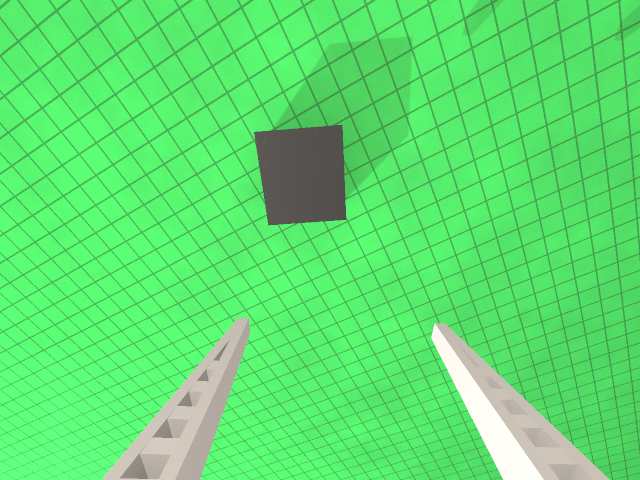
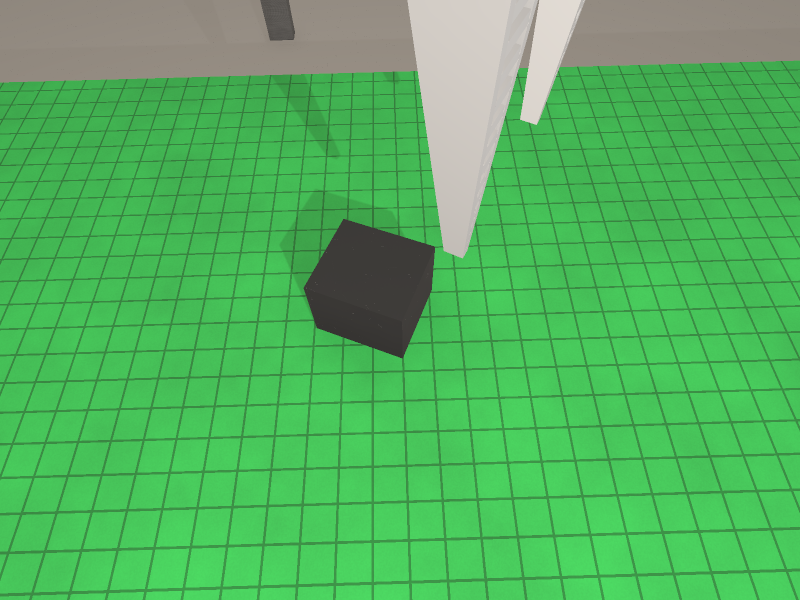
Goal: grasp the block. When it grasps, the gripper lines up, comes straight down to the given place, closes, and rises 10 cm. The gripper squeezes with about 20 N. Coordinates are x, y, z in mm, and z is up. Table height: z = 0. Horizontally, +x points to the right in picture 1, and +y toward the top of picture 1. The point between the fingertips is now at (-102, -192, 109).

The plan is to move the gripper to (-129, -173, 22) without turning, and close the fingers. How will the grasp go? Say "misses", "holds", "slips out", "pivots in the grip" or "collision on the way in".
slips out
